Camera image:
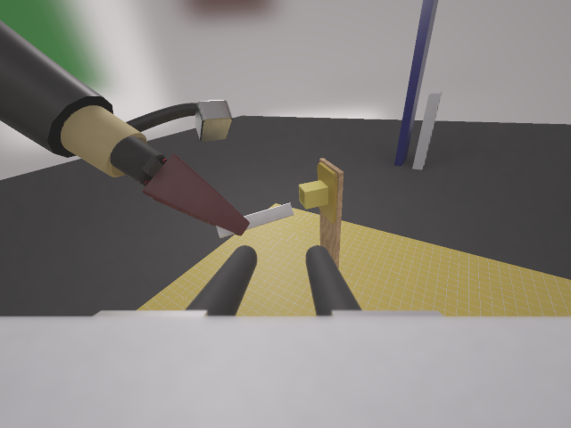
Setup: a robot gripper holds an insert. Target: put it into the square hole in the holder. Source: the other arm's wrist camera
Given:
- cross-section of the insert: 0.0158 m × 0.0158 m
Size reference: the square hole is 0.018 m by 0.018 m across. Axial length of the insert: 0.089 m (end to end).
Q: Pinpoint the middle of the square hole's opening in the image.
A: [302, 196]

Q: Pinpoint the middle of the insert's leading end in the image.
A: [290, 209]

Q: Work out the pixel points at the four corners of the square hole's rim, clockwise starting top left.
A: [299, 187], [304, 193], [305, 206], [300, 200]

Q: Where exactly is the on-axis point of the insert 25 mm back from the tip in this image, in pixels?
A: [271, 215]

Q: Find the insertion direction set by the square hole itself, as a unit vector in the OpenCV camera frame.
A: [0.95, -0.22, 0.21]

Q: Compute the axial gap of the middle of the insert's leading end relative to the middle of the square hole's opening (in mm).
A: 17

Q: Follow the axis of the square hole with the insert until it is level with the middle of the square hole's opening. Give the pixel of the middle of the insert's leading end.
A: [302, 206]

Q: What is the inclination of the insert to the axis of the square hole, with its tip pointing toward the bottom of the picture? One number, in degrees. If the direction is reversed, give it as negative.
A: -4

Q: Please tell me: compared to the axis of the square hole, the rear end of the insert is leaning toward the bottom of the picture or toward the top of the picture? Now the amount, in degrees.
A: 4° down

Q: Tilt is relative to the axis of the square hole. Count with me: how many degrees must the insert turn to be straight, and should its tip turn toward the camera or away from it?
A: 6 degrees, toward the camera.

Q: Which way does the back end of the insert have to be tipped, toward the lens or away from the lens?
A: Away from the lens

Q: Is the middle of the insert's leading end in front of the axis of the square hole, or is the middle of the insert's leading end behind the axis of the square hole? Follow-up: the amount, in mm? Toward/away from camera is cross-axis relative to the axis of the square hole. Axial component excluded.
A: Hard to tell from this view: somewhere between 7 mm in front and 11 mm behind. A closer look or another angle would help.

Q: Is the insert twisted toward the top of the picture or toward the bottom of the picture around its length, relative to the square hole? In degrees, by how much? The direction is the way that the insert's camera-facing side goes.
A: Unclear from this view: probably between 55° up and 18° up. I'd look again from closer, or from another side.

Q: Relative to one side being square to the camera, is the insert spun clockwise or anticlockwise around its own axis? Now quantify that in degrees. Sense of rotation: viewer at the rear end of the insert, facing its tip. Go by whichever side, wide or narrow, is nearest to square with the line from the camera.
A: Hard to tell from this view: somewhere between 15° clockwise and 22° anticlockwise. I'd look again from closer, or from another side.

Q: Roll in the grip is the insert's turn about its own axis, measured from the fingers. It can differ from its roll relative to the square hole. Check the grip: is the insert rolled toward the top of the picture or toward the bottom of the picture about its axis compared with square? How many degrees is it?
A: Can't tell exactly from this view: probably between 10° up and 27° down. A closer look or another angle would help.
